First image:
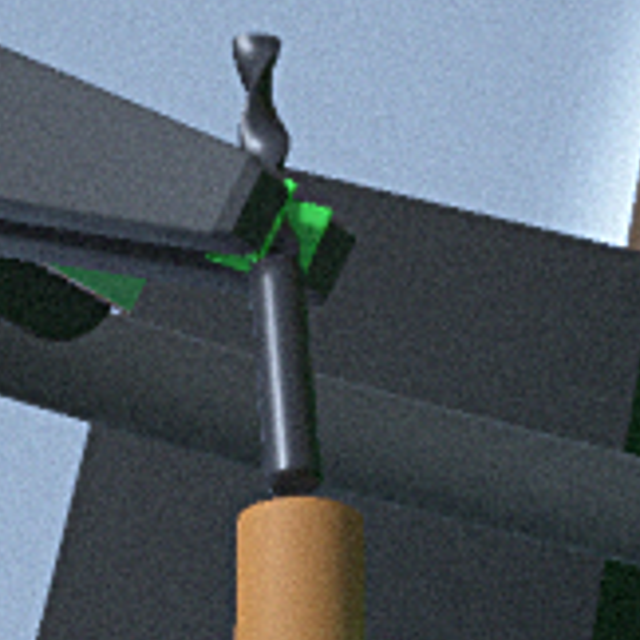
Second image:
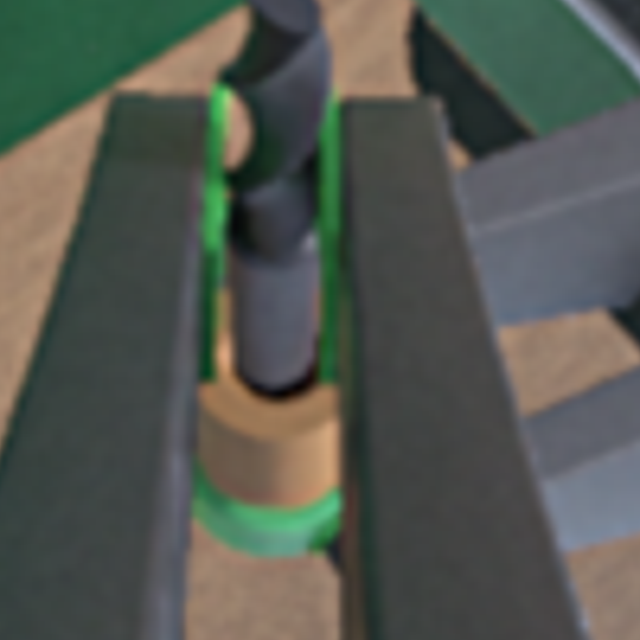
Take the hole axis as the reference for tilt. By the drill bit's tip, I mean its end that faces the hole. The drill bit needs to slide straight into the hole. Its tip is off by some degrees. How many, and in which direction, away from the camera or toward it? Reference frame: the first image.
4 degrees, toward the camera.
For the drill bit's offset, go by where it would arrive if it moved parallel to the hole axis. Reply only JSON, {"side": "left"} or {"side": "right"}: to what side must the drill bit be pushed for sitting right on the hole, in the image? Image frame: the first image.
{"side": "right"}
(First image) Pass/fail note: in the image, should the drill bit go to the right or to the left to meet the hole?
To the right
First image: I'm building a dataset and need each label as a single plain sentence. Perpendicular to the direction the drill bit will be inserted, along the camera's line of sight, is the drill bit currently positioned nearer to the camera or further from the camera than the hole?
It is positioned further from the camera.
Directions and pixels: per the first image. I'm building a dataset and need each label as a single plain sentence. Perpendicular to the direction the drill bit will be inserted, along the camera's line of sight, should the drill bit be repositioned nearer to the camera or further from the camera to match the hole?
It should be repositioned nearer to the camera.
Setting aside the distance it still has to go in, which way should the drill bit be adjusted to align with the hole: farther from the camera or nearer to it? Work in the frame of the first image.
Nearer
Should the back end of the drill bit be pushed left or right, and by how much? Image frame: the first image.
Right, 4°
